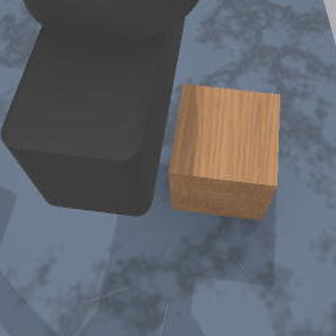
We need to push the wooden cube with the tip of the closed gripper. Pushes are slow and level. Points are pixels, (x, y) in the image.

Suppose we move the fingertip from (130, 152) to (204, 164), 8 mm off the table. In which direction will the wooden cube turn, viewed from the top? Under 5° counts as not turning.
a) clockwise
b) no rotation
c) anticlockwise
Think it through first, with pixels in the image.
In the image, it goes mostly right.
The center of mass is at (223, 154). Projected to the push's height, it's at (221, 168).
The push's line passes through the center of mass.
Pushing right, through the center of mass, slides it with almost no turn.
Answer: b
